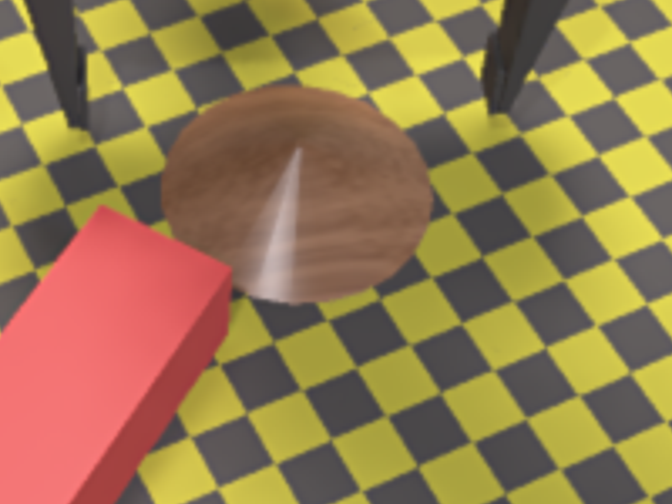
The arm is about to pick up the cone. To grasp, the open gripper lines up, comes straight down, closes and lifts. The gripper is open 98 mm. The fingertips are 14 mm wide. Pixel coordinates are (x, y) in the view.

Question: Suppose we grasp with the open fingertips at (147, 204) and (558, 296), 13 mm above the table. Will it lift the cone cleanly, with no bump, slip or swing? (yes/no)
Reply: no
